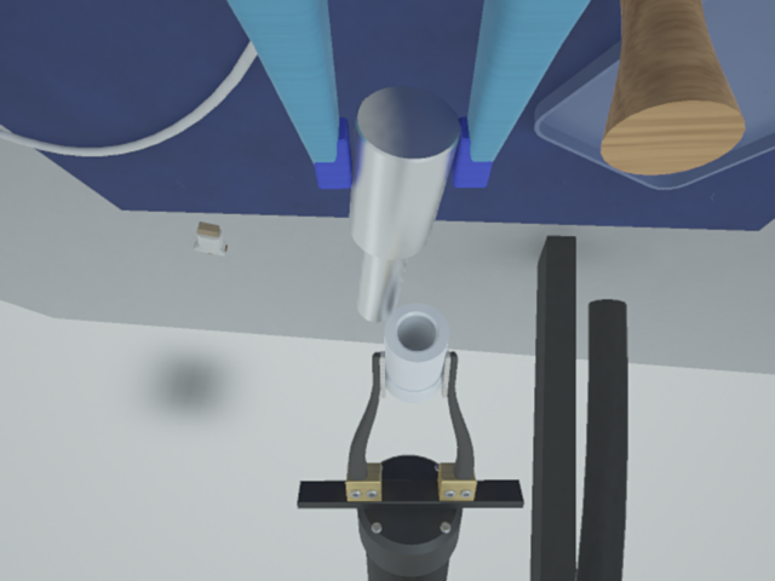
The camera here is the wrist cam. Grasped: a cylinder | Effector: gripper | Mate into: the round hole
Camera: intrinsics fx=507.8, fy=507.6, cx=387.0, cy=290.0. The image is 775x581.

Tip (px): (376,304)
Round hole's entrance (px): (417,331)
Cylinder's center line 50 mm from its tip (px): (390,222)
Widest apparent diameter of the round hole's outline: 40 px
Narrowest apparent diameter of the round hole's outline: 36 px
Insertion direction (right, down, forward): [0.01, 0.49, 0.87]
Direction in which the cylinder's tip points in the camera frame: [-0.10, 0.49, 0.87]
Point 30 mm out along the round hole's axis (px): (421,291)
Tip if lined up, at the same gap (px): (417,326)
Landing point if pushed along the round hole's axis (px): (376,310)

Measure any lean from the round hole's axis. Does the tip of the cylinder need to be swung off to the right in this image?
Yes.

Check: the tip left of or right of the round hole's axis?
Left

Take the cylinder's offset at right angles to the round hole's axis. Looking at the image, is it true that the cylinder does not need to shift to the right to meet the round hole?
No

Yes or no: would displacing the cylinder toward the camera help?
Yes
